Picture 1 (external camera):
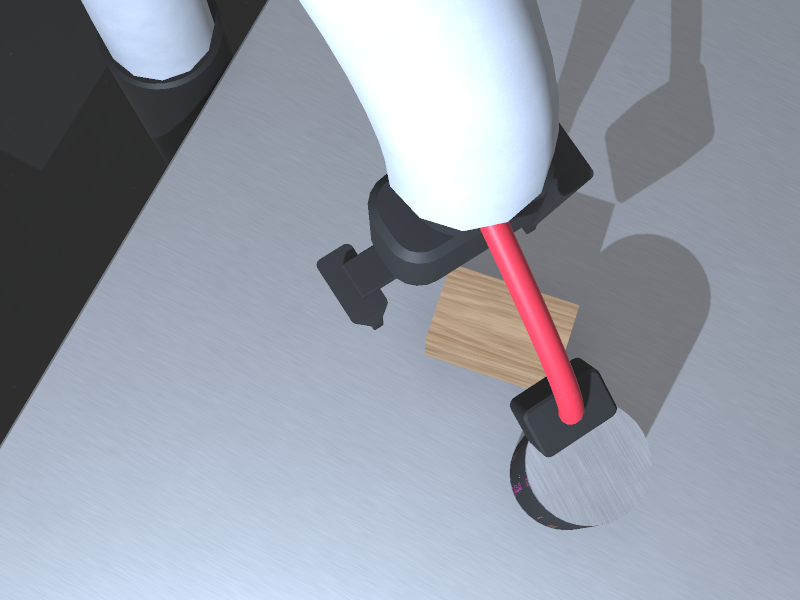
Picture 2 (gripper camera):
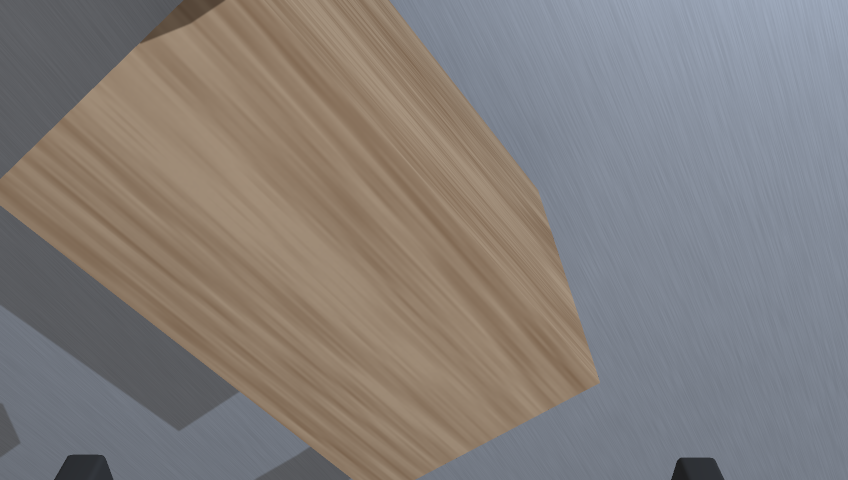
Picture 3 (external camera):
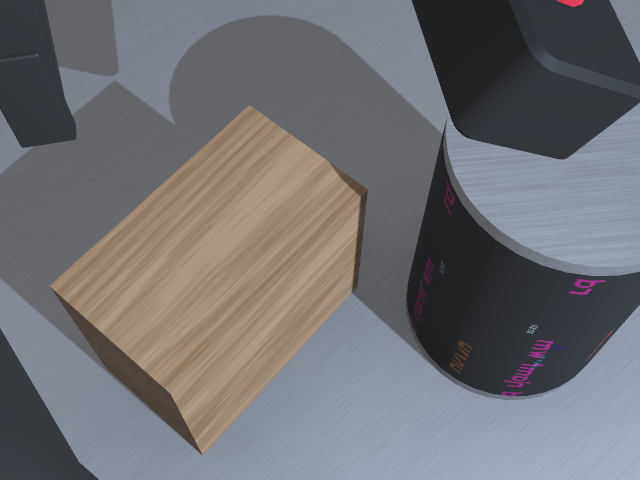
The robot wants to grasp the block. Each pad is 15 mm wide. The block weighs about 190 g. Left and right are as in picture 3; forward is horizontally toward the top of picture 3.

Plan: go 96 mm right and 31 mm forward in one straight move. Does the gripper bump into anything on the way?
No.
